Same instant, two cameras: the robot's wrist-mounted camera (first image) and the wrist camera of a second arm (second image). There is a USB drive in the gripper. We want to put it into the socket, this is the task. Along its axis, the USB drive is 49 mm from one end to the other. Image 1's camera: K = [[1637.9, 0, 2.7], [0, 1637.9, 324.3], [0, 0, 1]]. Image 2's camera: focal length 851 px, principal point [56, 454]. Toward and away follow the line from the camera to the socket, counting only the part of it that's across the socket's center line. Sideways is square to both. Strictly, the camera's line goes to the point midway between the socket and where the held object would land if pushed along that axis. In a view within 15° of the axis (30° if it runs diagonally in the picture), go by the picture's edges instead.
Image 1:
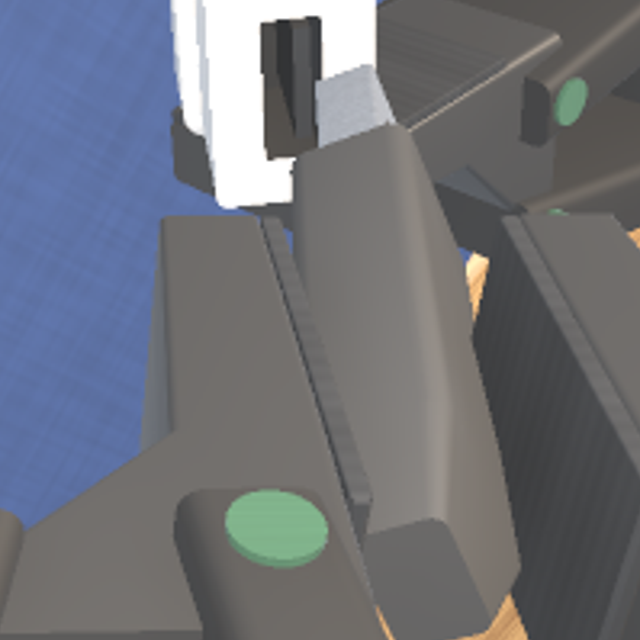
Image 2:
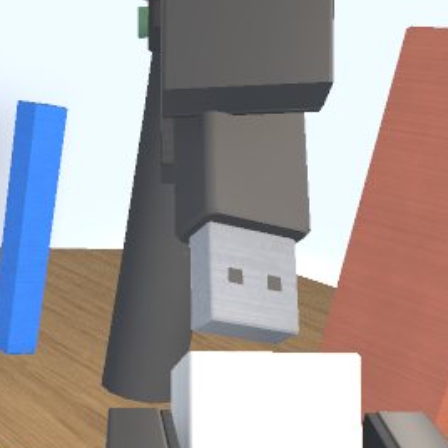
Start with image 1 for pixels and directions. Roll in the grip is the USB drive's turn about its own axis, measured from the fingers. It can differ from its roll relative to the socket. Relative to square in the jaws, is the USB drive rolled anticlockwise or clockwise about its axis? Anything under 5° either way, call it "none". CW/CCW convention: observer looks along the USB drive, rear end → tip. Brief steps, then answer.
Across its tip, its midline runs from [341, 144] to [397, 124]
Square in the fingers, that would run from [339, 132] to [398, 136]
So it's rolled about 28° anticlockwise
Answer: anticlockwise

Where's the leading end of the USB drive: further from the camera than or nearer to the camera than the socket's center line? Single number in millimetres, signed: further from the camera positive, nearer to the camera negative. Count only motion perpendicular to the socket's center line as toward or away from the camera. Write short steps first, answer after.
Image 1: tip at [369, 134], socket at [292, 90]
Image 2: tip at [245, 332], socket at [260, 363]
Let g be the gap along the axis, d the offset away from image 1's camera, and s the offset to the right in image 1
s ≈ 4.5 mm
In image 1 it looks 5.0 mm out along the axis: 0.49 g + 0.87 d - 0.03 s = 5.0
In image 2 it looks 3.6 mm out along the axis: 0.98 g + 0.1 d + 0.17 s = 3.6
Solving: g = 2.4 mm, d = 4.5 mm
Answer: 4.5

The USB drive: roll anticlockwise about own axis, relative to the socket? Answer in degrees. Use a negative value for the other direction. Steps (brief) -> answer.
Across its tip, its midline runs from [341, 144] to [397, 124]
Matched to the socket, that would run from [339, 135] to [399, 132]
So it's rolled about 20° anticlockwise
Answer: 20

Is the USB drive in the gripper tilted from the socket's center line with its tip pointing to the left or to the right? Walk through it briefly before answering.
Tip at [369, 134]
30 mm back along its center line: [396, 370]
If it were straight, that would be at [453, 369]
The difference has a component of 54.8 px to the left
At about 16.38 px/mm, that's 54.8 / 16.38 = 3.3 mm
Its rear end leans asin(3.3 / 30) = 6° that way, so its tip points to the right
Answer: right

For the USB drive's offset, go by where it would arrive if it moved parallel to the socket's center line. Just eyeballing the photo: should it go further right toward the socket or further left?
It should go further left.

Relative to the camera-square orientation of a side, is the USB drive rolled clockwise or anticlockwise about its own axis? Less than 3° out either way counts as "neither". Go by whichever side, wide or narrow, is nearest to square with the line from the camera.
anticlockwise

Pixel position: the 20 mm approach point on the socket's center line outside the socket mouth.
[333, 228]

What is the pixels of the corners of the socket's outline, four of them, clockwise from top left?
[259, 22], [321, 14], [324, 154], [265, 161]

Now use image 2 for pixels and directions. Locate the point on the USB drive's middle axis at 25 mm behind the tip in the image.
[238, 139]

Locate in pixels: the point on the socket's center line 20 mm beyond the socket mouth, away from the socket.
[258, 205]

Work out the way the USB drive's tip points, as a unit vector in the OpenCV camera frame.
[-0.01, 0.98, -0.21]

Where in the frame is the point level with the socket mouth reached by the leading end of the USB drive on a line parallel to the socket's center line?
[245, 353]

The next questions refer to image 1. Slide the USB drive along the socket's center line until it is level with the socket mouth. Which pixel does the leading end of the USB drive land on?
[363, 119]
